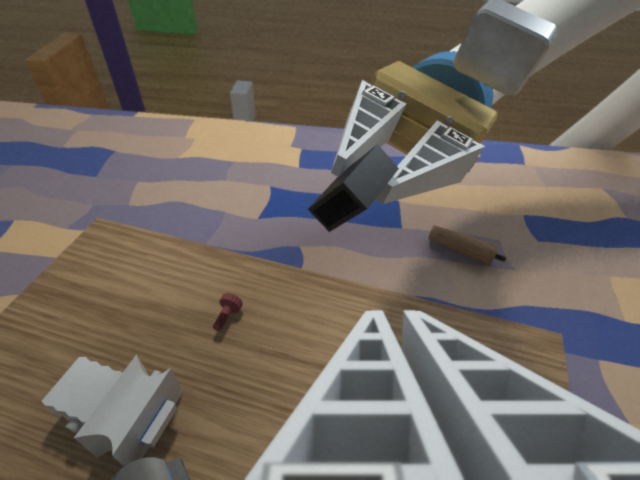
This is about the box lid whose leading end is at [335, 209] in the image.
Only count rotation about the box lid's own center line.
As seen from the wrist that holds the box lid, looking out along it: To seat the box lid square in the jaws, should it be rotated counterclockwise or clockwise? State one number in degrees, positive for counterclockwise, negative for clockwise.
-24

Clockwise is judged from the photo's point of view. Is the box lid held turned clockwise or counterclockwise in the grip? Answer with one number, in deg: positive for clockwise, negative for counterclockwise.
24
